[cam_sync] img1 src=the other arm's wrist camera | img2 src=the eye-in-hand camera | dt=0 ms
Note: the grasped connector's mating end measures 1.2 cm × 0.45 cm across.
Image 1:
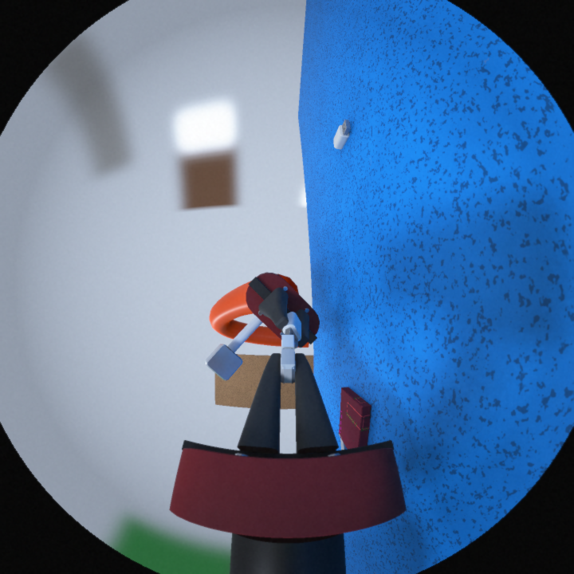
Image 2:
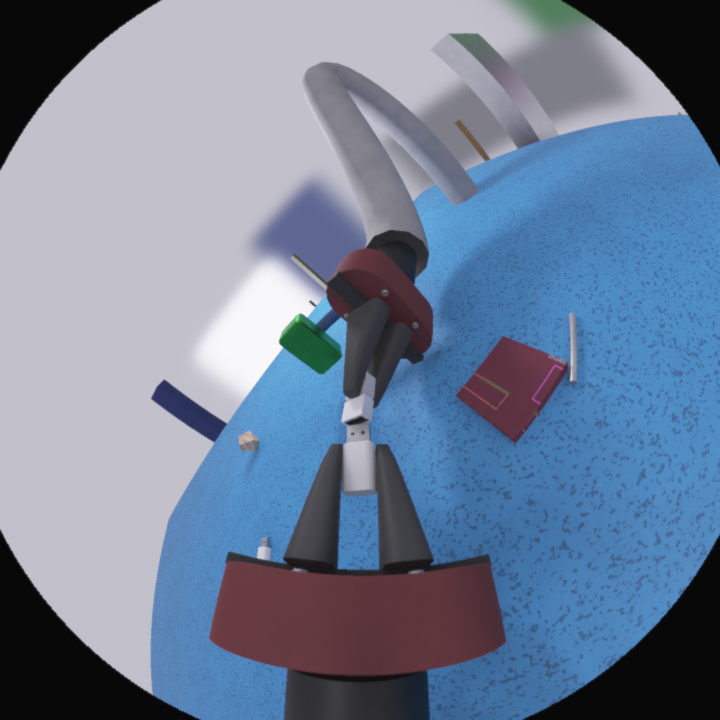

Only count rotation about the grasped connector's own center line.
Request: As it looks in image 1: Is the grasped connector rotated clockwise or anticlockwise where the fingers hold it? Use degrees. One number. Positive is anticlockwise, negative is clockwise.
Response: -14
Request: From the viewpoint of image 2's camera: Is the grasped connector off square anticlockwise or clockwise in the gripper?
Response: anticlockwise
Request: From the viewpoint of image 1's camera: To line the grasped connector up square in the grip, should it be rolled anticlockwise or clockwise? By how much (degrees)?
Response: anticlockwise, 14 deg
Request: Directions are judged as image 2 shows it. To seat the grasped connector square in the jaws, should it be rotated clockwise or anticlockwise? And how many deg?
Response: clockwise, 14 deg
